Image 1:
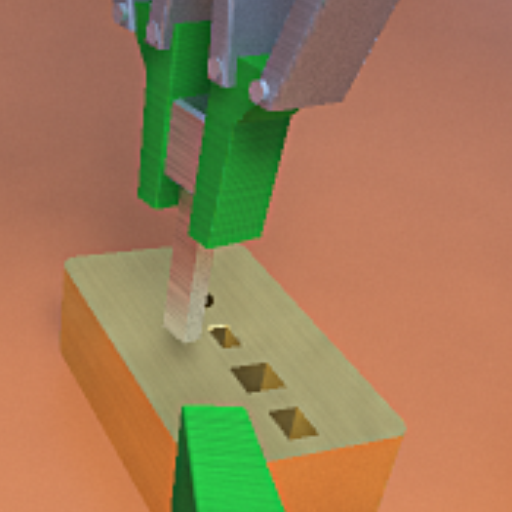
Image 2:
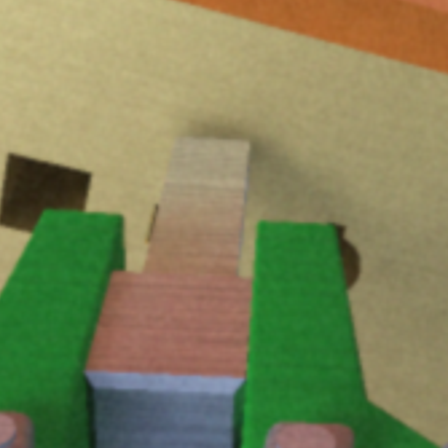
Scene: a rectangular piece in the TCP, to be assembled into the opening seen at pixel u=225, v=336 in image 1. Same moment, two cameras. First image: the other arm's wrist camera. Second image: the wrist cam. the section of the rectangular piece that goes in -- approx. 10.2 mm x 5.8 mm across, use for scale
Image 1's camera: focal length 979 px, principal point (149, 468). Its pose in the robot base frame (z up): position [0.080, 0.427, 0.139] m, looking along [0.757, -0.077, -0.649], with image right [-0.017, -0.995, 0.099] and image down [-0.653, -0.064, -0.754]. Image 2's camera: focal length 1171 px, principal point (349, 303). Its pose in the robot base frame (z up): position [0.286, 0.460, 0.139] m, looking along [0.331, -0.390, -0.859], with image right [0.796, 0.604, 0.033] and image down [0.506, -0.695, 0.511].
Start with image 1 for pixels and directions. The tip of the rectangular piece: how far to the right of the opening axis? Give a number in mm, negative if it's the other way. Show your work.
Leading end at (181, 333), opening at (225, 336)
Gap along the axis ≈ 2.6 mm
Pushed straight in, it lands at (180, 341)
Its miss has a component of 43.8 px left
Scale that way ≈ 3.48 px/mm
Offset = 43.8 / 3.48 = 12.6 mm
Answer: -12.6
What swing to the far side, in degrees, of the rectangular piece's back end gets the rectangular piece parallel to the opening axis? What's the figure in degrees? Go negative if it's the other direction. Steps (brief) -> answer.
Leading end at (181, 333)
20 mm back along its center line: (190, 270)
If it were straight, that would be at (190, 270)
The difference has a component of 0.0 px to the near side
At about 1.83 px/mm, that's 0.0 / 1.83 = 0.0 mm
Its back end leans asin(0.0 / 20) = 0° that way
Answer: 0
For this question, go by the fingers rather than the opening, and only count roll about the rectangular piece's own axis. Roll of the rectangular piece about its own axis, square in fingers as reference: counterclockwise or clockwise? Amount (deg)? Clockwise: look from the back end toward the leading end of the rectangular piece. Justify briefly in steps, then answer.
Across its leading end, its midline runs from (172, 335) to (189, 330)
Square in the fingers, that would run from (172, 335) to (189, 330)
So it's rolled about 0°
Answer: 0°
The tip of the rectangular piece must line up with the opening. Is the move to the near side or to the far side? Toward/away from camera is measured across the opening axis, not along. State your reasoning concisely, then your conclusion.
Image 1: leading end at (181, 333), opening at (225, 336)
Image 2: leading end at (212, 157), opening at (187, 233)
Let g be the gap along the axis, d the offset away from image 1's camera, and s the offset to the right in image 1
s ≈ -12.6 mm
In image 1 it looks -1.2 mm out along the axis: 0.85 g + 0.53 d + 0.01 s = -1.2
In image 2 it looks 1.5 mm across the axis (right is positive): 0.85 d - 0.53 s = 1.5
Solving: g = 2.5 mm, d = -6.1 mm
Answer: Far side
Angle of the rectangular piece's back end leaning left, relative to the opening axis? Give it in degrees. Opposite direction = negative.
0
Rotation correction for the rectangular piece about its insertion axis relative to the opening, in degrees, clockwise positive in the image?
+12
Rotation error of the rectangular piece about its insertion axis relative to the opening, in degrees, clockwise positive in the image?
-12
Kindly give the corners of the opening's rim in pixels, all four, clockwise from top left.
(208, 327), (227, 325), (242, 344), (223, 347)
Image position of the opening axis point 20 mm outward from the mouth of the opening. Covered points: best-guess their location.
(236, 275)
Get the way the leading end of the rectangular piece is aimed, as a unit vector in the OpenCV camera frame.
[-0.10, 0.75, 0.65]
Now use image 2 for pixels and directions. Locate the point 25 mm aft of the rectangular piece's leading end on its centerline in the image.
(198, 240)
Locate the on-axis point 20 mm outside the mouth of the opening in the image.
(174, 303)
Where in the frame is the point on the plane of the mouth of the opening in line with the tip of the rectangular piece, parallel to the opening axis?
(213, 149)
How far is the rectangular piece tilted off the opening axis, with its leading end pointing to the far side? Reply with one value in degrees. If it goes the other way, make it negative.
0
